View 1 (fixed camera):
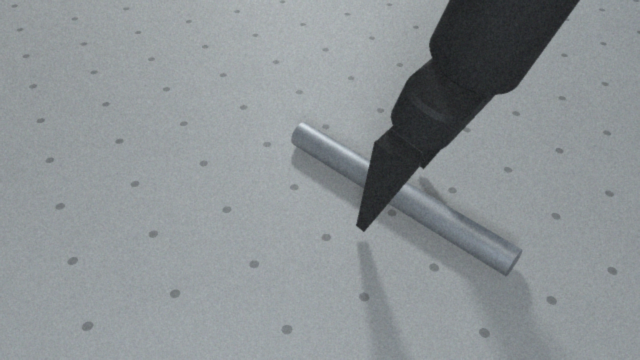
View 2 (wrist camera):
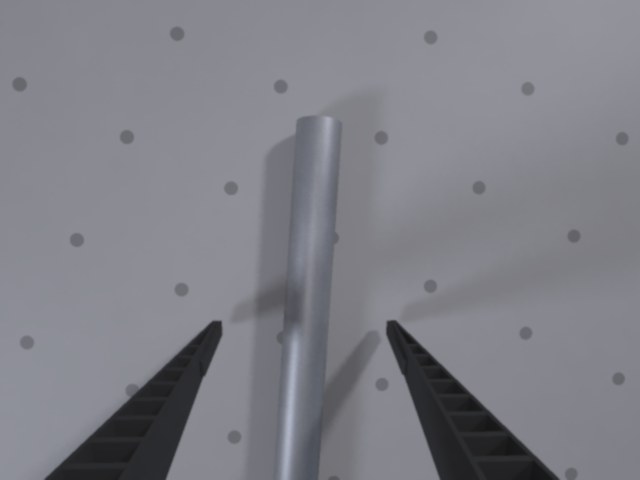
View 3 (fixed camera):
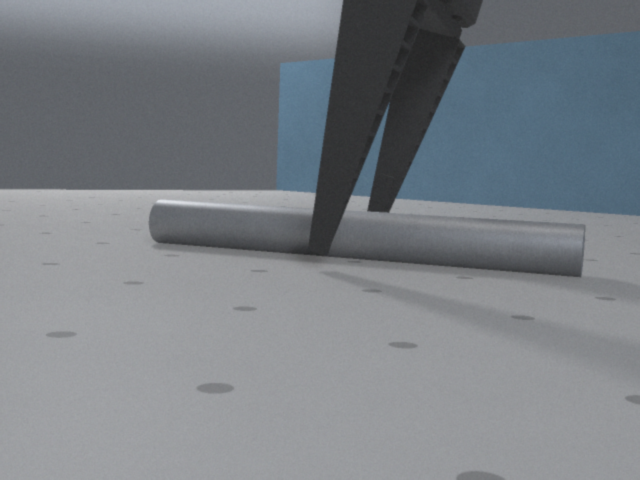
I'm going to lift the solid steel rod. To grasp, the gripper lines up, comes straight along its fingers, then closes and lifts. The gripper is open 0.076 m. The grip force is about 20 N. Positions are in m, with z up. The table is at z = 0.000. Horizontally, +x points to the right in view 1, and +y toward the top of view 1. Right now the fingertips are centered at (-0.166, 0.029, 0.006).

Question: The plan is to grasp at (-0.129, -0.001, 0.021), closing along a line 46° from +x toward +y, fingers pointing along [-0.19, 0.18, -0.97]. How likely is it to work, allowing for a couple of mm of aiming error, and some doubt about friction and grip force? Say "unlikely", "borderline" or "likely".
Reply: unlikely
